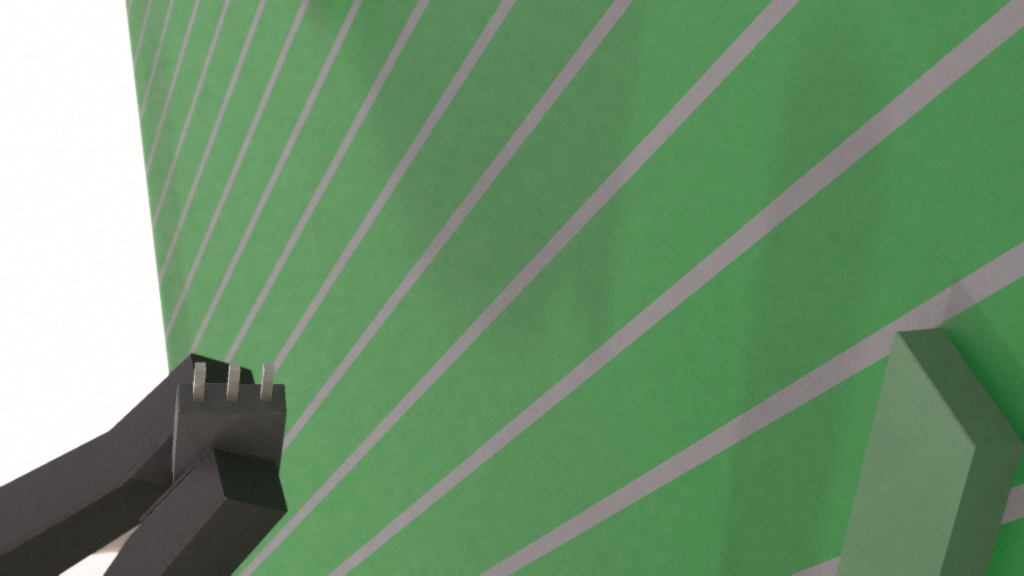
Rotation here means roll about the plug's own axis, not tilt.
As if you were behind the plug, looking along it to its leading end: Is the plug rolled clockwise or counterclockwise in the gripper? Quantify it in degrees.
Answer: counterclockwise, 9°

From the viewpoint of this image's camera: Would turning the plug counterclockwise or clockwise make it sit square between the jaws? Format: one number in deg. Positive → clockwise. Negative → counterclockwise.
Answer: -9

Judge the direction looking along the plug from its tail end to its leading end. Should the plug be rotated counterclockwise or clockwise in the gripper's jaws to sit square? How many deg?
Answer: clockwise, 9°

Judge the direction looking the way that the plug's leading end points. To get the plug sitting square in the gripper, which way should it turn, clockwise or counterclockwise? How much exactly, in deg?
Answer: clockwise, 9°
